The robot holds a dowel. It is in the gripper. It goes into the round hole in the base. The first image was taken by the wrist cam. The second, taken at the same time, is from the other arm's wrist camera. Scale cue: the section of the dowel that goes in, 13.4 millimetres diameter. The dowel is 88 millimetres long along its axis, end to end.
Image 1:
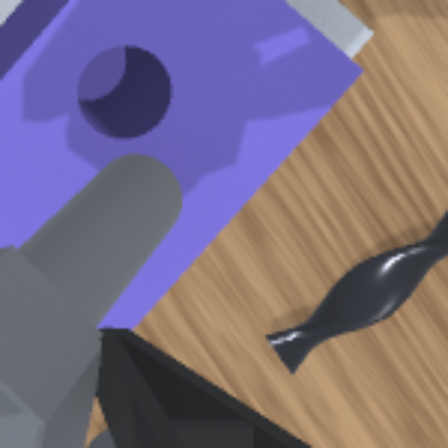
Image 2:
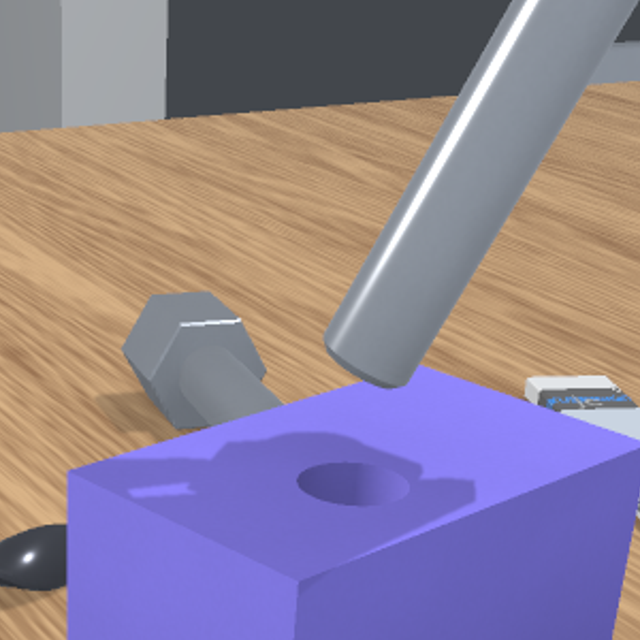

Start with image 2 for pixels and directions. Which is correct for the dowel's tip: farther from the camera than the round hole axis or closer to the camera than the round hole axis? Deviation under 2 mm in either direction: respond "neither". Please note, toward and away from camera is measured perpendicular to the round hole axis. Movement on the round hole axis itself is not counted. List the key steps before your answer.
Image 2: leading end at (360,367), round hole at (353,483)
Image 1: leading end at (140,194), round hole at (124,92)
Let g be the gap along the axis, d the offset away from image 2's camera, and s the offset to the right in image 2
s ≈ -0.5 mm
In image 2 it looks 15.7 mm out along the axis: 0.93 g + 0.38 d = 15.7
In image 1 it looks 10.4 mm across the axis (down is positive): 0.77 d + 0.64 s = 10.4
Solving: g = 11.2 mm, d = 13.9 mm
Answer: farther
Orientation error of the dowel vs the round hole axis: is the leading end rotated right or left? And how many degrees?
left, 25°
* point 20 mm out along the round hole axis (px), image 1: (150,114)
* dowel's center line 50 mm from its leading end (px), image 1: (38,307)
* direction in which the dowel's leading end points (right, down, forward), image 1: [0.40, -0.20, 0.90]
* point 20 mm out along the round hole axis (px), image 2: (367,336)
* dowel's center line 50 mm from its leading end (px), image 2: (567,13)
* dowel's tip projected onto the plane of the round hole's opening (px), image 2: (353,445)
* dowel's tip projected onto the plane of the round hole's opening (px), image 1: (126,178)
